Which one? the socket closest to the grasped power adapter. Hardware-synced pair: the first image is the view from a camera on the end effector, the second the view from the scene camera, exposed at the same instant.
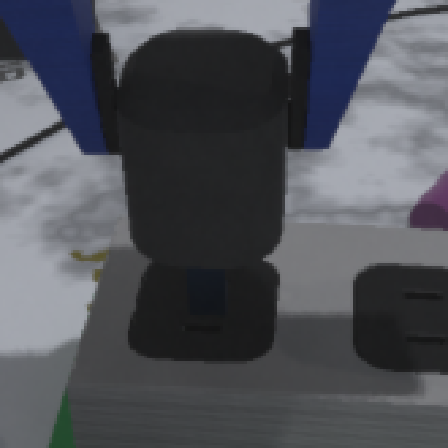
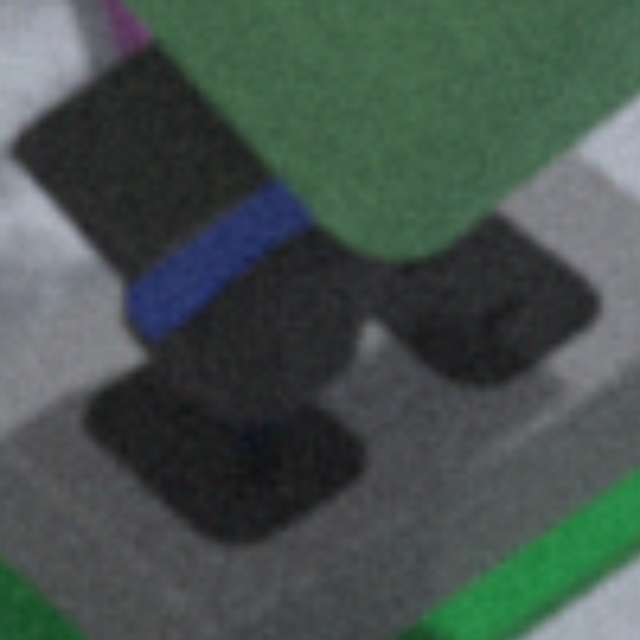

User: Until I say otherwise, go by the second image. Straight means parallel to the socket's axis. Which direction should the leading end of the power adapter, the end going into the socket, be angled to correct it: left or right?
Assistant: right

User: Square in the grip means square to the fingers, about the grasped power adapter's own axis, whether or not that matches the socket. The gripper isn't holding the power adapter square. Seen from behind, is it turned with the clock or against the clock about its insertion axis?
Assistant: It's turned with the clock.

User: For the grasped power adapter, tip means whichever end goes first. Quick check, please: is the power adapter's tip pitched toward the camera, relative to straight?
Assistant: No

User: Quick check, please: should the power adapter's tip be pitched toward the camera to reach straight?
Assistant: Yes

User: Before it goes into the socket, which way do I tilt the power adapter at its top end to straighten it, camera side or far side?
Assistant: Far side

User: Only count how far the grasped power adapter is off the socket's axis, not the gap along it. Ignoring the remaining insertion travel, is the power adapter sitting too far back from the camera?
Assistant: Yes.

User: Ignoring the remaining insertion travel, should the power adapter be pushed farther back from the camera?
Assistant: No.

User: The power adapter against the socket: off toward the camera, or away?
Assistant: away
